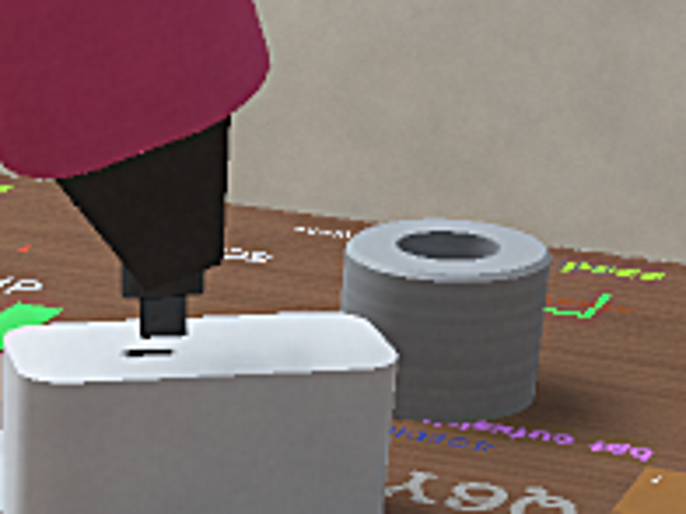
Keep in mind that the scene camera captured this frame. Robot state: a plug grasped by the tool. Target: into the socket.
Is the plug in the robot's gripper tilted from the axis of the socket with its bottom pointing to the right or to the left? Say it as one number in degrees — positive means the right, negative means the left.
+4
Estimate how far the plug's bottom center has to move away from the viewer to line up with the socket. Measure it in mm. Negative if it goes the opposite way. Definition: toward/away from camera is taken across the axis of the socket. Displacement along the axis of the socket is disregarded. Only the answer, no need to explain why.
+13
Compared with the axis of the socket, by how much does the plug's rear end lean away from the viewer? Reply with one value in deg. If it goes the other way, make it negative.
+17
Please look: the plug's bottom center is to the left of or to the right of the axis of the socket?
right
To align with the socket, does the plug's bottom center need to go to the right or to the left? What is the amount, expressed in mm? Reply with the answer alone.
left, 3 mm
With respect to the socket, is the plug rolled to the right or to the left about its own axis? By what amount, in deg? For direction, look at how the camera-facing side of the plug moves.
Can't tell exactly from this view: probably between 16° left and 18° right. A closer look or another angle would help.
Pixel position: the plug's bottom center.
x=164, y=337
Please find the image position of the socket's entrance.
x=147, y=352
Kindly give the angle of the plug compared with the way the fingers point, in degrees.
38°
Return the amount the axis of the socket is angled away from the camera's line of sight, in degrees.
71°
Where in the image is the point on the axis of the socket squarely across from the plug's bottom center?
x=149, y=313
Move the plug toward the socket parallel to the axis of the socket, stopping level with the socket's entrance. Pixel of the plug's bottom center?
x=161, y=377
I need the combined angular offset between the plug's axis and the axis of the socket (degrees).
17°
